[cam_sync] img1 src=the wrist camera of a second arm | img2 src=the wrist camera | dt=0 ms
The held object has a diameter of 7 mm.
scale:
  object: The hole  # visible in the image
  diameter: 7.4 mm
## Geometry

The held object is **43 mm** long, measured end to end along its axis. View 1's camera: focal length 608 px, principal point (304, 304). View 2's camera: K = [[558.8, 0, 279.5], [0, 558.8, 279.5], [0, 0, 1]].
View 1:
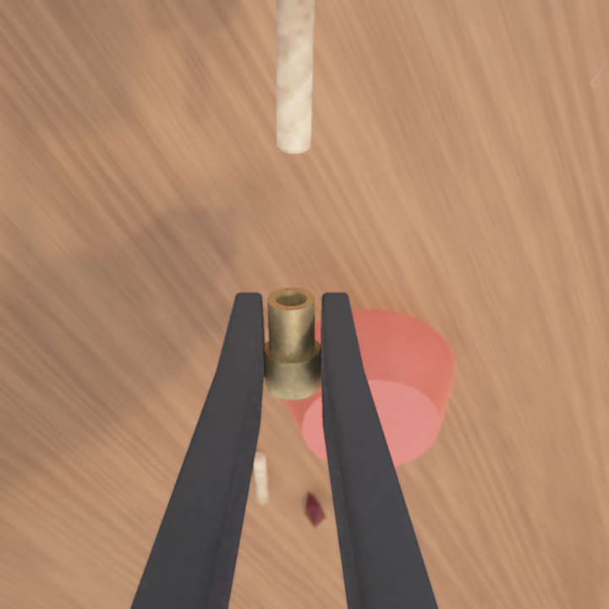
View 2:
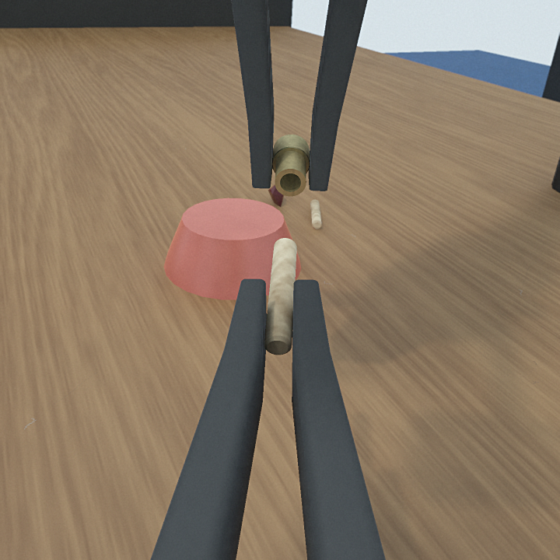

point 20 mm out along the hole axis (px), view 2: (289, 214)

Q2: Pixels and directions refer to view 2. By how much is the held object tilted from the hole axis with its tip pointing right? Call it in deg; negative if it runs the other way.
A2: 2

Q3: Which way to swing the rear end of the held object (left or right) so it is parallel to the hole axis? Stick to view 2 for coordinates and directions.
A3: right
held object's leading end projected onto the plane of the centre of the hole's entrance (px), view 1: (295, 292)
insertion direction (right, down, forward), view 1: [0.01, 0.87, 0.49]
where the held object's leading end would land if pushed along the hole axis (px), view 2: (287, 189)
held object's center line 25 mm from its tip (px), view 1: (295, 17)
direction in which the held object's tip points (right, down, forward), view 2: [0.05, -0.64, 0.77]

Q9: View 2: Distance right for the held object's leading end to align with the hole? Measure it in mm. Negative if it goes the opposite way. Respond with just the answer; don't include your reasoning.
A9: 1.1

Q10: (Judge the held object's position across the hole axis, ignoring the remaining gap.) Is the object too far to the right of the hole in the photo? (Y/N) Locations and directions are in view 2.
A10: N
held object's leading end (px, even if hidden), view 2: (285, 245)
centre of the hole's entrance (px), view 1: (291, 298)
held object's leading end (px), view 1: (293, 150)
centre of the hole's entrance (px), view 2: (290, 182)

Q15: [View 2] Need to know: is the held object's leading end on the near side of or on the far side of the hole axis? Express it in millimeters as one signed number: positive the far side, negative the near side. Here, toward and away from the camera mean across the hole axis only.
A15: 2.9

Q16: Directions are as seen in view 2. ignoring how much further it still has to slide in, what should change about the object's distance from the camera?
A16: make it closer
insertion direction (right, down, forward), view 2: [0.03, -0.64, 0.77]
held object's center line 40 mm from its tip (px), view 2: (278, 339)
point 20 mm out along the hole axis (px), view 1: (289, 216)
